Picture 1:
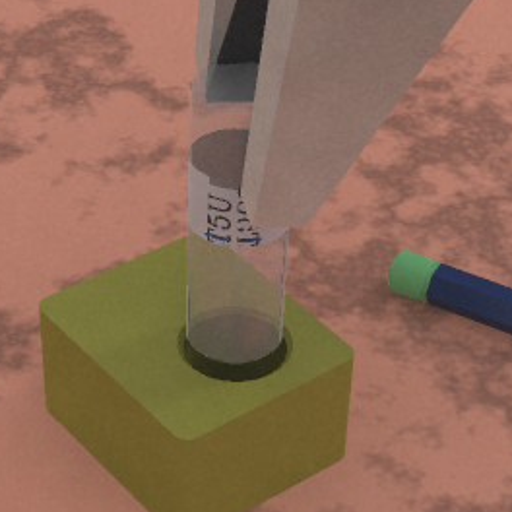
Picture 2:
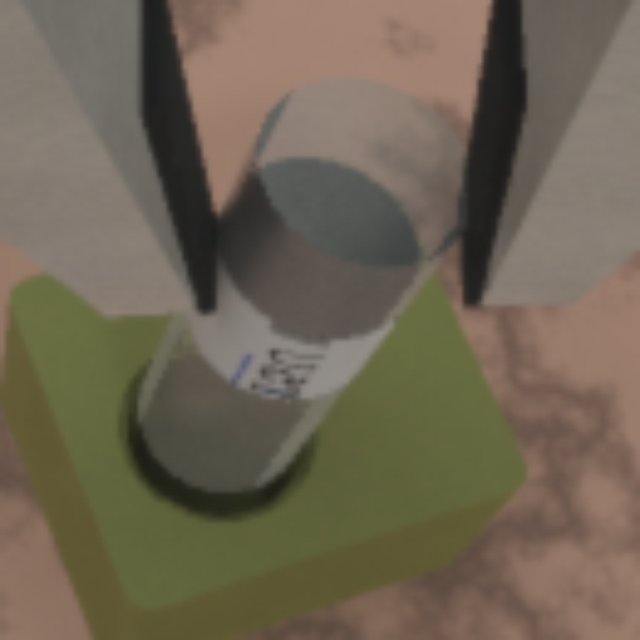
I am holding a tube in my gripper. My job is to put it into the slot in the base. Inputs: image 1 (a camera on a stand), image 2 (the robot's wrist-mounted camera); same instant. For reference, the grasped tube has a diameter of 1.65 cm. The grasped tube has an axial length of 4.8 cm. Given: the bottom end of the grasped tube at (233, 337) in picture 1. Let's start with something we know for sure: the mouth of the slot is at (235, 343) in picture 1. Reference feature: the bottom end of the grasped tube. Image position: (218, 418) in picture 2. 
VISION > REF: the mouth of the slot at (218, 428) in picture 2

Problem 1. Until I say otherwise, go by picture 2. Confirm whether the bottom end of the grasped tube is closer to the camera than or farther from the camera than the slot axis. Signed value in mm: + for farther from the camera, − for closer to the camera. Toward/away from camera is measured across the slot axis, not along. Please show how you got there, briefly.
Picture 2: tip at (218, 418), slot at (218, 428)
Picture 1: tip at (233, 337), slot at (235, 343)
Let g be the gap along the axis, d the offset away from picture 2's camera, and s the offset to the right in picture 2
s ≈ -0.4 mm
In picture 2 it looks 0.9 mm out along the axis: 0.44 g + 0.9 d = 0.9
In picture 1 it looks 1.0 mm out along the axis: 0.76 g + 0.03 d + 0.65 s = 1.0
Solving: g = 1.7 mm, d = 0.2 mm
Answer: +0.2
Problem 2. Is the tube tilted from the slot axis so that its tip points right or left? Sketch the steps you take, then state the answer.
Tip at (218, 418)
30 mm back along its center line: (300, 279)
If it were straight, that would be at (279, 270)
The difference has a component of 23.3 px right
At about 12.24 px/mm, that's 23.3 / 12.24 = 1.9 mm
Its top leans asin(1.9 / 30) = 4° that way, so its tip points left
Answer: left
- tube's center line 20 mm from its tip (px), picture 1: (237, 239)
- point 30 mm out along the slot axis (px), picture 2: (278, 283)
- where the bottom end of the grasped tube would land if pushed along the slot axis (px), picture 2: (215, 425)
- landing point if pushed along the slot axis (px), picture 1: (233, 344)
